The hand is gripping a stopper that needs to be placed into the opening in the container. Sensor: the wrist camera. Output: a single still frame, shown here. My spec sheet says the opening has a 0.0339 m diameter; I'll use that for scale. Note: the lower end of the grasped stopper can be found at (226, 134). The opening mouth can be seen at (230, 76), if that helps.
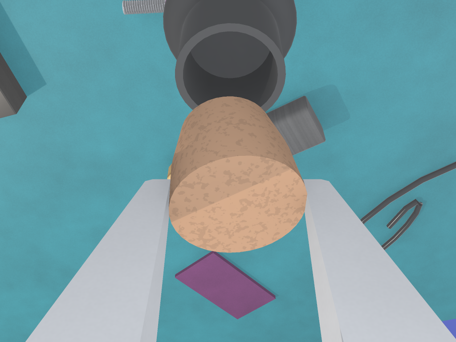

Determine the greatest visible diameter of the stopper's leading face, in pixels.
90 px
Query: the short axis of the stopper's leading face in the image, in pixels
71 px
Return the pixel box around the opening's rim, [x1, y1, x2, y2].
[183, 31, 277, 116]
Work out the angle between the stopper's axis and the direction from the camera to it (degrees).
39°
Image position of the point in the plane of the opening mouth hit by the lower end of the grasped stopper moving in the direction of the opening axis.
(226, 76)
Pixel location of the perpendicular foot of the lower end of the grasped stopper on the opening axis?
(230, 134)
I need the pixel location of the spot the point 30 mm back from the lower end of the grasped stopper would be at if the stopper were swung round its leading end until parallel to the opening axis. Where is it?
(225, 201)
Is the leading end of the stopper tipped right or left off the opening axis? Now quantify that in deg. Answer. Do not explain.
left, 6°
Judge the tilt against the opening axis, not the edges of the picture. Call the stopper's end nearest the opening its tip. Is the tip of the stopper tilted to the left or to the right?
The tip is tilted to the left.
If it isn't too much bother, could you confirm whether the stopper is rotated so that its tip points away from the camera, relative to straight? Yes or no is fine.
No
